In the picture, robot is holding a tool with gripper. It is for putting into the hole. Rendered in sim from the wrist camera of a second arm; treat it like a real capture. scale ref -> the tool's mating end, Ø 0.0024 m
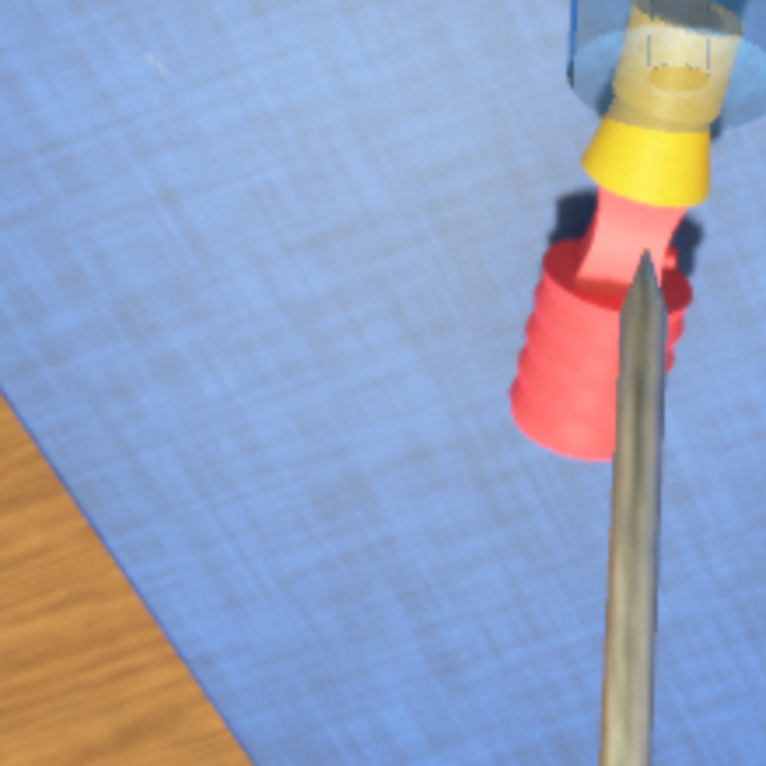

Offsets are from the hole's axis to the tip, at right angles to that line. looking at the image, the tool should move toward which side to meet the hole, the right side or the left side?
the right side
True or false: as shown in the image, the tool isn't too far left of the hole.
False
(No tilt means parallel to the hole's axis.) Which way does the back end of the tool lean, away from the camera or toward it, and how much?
Toward the camera, 5 degrees.
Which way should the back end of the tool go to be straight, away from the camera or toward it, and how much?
Away from the camera, 5 degrees.
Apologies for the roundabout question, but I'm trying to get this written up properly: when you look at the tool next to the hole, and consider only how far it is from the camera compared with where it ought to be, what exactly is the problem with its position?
It's too close to the camera
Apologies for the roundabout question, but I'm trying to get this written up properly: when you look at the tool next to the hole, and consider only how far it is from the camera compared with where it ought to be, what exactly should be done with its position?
Move it farther from the camera
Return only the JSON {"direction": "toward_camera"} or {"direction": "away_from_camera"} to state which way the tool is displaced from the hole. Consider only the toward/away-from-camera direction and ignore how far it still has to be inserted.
{"direction": "toward_camera"}
